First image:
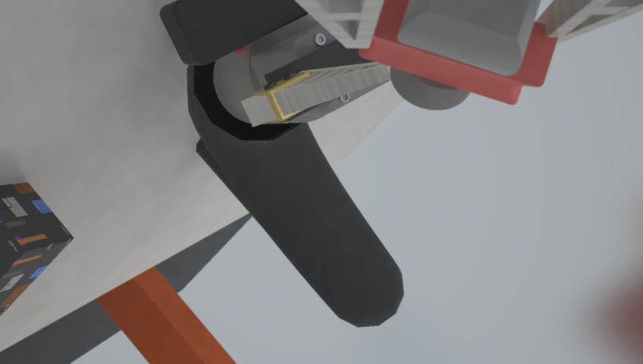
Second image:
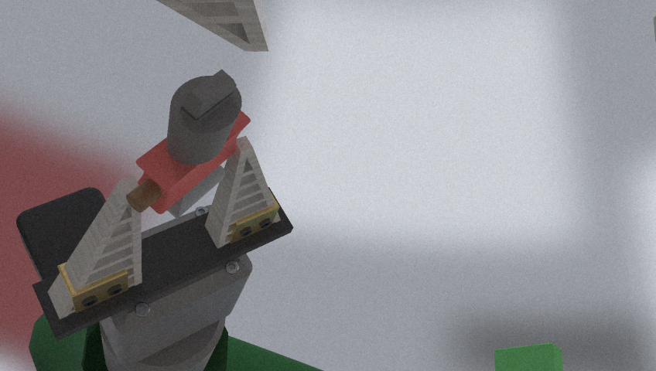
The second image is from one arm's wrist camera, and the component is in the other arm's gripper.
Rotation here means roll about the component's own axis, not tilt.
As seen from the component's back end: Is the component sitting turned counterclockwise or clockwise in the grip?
Clockwise
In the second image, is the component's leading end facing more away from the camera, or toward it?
Toward
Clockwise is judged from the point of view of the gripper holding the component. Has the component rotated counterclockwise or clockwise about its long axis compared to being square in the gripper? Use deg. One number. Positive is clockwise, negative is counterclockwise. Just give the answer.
20
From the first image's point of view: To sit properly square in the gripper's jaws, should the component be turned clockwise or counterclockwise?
Counterclockwise
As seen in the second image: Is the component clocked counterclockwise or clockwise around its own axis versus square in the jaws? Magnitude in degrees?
Counterclockwise, 20°
